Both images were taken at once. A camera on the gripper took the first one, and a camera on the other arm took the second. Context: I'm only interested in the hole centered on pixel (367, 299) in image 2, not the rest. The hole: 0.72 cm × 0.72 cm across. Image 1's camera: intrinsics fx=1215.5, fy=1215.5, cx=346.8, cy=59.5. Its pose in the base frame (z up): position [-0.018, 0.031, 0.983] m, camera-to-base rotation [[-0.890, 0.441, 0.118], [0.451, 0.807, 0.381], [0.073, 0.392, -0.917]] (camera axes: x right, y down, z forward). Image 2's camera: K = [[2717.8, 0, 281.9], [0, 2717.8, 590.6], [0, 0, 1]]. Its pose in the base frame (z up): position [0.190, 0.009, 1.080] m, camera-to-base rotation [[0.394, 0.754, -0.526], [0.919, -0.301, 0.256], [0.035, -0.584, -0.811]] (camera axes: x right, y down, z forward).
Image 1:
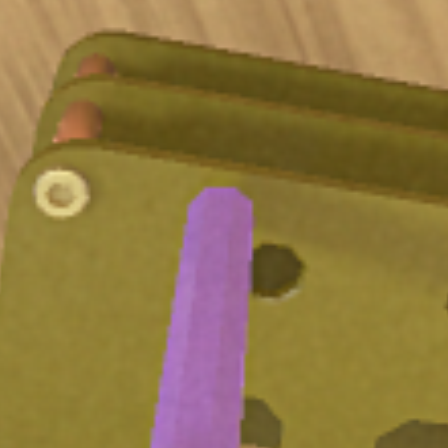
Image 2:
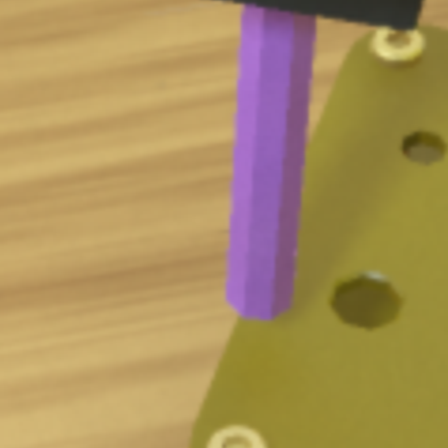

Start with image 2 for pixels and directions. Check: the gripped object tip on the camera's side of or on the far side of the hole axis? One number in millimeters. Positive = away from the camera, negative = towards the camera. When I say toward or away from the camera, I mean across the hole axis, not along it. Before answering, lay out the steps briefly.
Image 2: tip at (259, 295), hole at (367, 299)
Image 1: tip at (221, 212), hole at (271, 273)
Let g be the gap along the axis, d the offset away from image 2's camera, and s the offset to the right in image 2
s ≈ -11.3 mm
In image 2 it looks -0.6 mm out along the axis: 0.67 g + 0.74 d + 0.02 s = -0.6
In image 1 it looks -5.1 mm across the axis (right is positive): 1.0 d + 0.01 s = -5.1
Solving: g = 4.9 mm, d = -5.0 mm
Answer: -5.0

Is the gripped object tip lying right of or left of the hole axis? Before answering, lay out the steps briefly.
Tip at (259, 295), hole at (367, 299)
Gap along the axis ≈ 5.1 mm
Pushed straight in, it lands at (258, 328)
Its miss has a component of 106.6 px left
Scale that way ≈ 9.41 px/mm
Offset = 106.6 / 9.41 = 11.3 mm
Answer: left

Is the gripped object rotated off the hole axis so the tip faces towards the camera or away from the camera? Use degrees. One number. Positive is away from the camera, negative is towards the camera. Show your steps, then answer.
If it were straight, the gripped object would be seen about 42° from end-on
It's seen about 40° from end-on
Its back end leans 42 - 40 = 2° towards the camera, so its tip points away from the camera
Answer: 2
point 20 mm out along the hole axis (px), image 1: (274, 382)
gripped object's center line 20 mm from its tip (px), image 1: (209, 325)
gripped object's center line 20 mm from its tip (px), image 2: (269, 164)
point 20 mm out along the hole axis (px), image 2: (378, 166)
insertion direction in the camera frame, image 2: [-0.03, 0.58, 0.81]
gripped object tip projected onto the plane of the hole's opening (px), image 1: (222, 189)
